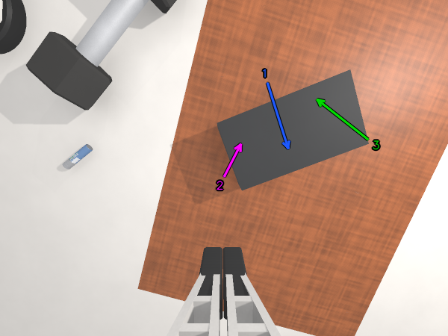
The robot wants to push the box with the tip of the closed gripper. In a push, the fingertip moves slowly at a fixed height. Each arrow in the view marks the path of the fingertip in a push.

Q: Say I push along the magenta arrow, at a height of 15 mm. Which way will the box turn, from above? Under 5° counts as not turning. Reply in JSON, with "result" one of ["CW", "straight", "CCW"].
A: {"result": "CW"}
